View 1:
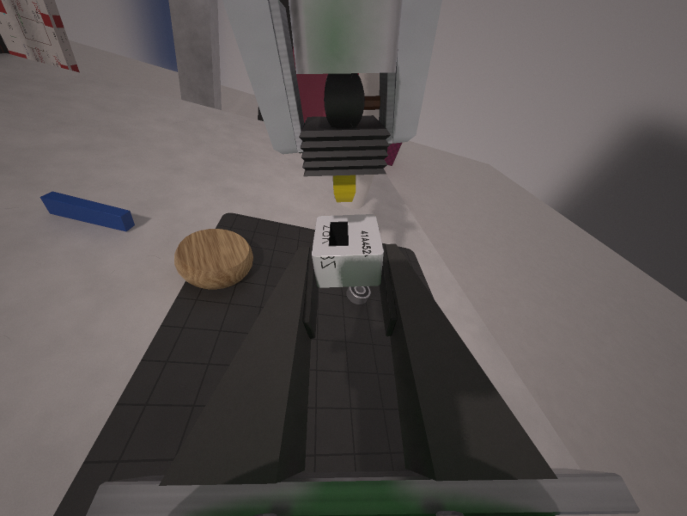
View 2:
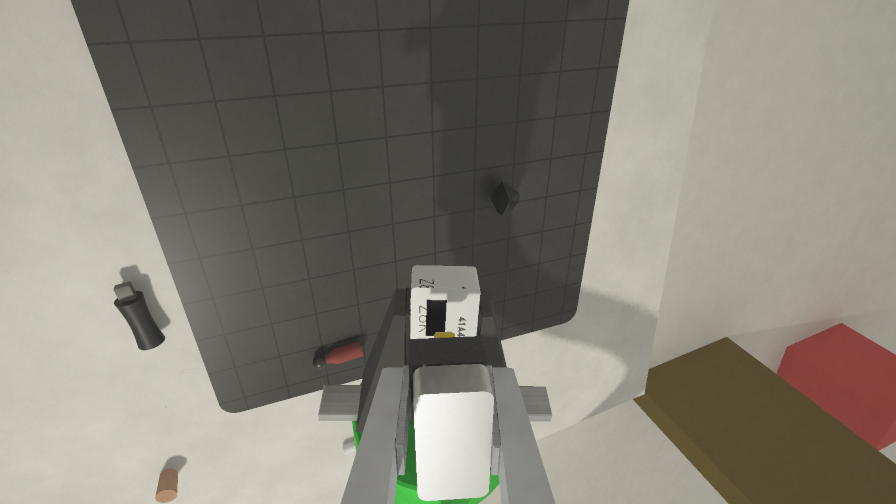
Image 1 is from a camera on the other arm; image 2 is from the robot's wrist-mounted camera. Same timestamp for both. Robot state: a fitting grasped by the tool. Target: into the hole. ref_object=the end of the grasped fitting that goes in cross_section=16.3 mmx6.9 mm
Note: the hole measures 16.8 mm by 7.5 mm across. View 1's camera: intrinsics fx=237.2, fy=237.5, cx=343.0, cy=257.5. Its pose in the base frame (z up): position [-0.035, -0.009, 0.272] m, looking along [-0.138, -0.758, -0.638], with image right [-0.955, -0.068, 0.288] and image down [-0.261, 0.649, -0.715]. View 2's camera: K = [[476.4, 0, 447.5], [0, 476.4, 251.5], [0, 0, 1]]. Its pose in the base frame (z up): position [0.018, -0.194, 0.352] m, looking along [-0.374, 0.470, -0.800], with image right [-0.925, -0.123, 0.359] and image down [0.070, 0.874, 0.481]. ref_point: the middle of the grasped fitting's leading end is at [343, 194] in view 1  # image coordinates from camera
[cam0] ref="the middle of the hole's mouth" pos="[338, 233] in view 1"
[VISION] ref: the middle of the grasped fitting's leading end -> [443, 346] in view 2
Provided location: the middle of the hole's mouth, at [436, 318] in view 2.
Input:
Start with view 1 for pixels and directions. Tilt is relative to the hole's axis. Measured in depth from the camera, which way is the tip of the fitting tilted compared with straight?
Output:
Toward the camera
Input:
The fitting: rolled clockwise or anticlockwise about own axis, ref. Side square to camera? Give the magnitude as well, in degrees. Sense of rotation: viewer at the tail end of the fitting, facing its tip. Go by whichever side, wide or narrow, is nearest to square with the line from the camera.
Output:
anticlockwise, 3°
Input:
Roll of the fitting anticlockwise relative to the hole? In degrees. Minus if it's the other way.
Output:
3
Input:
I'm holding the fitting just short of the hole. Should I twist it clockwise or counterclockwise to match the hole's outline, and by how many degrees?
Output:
Clockwise, 3 degrees.
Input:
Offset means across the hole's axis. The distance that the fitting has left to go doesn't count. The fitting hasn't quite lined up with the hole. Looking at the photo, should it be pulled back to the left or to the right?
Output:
It should be pulled back to the left.
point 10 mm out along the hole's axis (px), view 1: [337, 210]
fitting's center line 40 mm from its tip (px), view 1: [341, 38]
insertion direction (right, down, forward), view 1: [0.04, 0.76, 0.65]
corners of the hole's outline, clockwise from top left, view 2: [426, 299], [446, 300], [444, 336], [425, 335]
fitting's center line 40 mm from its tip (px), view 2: [452, 437]
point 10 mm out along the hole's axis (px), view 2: [436, 335]
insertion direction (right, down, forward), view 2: [-0.04, -0.48, 0.88]
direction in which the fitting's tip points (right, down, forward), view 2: [-0.07, -0.45, 0.89]
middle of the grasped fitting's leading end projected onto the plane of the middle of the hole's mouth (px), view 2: [442, 318]
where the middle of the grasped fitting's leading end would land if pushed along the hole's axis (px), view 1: [344, 232]
